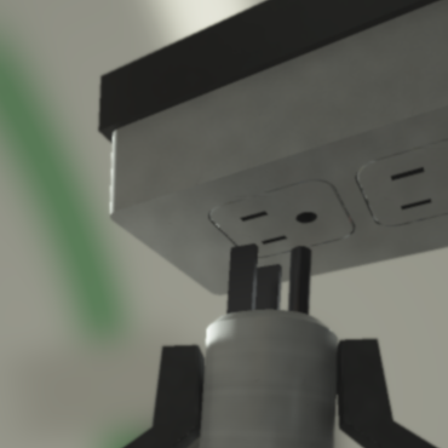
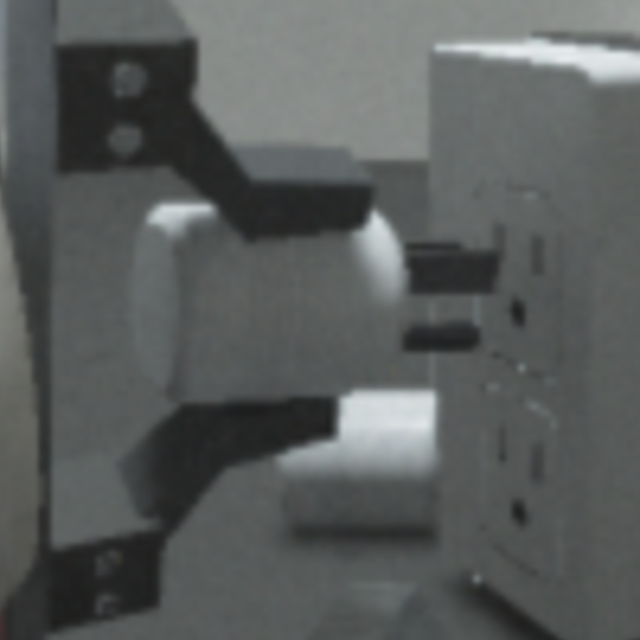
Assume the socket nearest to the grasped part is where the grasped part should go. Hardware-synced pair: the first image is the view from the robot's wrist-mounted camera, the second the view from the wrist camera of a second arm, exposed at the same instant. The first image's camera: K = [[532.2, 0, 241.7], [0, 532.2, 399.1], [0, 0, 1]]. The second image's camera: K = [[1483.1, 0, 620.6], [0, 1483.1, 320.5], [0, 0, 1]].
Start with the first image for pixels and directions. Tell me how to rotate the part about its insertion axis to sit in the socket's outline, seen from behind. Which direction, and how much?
Clockwise, 2.9 degrees
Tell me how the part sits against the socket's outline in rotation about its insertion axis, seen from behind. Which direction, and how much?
Counterclockwise, 2.9 degrees
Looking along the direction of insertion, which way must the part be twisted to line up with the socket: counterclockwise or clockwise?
clockwise
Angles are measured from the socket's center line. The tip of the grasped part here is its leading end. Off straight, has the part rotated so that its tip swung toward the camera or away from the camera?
Toward the camera
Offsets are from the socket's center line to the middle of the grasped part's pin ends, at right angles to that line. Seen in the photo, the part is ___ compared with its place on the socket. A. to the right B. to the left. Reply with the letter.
B
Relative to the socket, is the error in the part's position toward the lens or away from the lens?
Toward the lens
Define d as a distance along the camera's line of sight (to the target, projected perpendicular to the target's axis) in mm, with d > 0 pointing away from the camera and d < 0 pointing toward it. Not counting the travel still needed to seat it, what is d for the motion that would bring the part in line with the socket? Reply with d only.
7
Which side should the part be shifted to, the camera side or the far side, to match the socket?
The far side, 7 mm.
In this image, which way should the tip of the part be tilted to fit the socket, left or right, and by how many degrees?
Left, 4.7 degrees
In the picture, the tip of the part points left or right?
right
